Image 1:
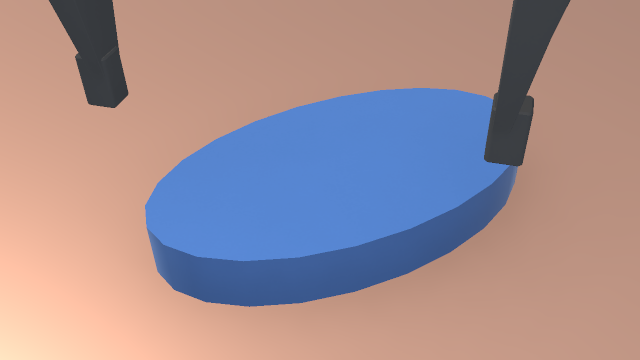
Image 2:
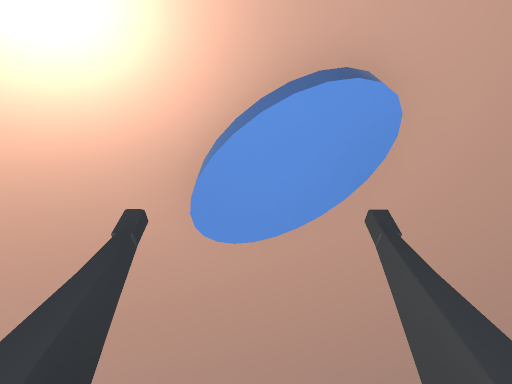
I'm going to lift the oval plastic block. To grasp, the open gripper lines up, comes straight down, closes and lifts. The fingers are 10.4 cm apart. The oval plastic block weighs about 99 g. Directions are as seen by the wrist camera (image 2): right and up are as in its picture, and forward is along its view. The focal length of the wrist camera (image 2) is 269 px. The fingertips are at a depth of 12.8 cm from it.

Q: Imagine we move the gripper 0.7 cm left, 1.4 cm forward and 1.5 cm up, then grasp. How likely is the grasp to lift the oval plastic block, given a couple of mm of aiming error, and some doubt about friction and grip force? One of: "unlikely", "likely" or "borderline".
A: unlikely

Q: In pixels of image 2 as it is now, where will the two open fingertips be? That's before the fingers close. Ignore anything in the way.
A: (144, 185) and (341, 185)
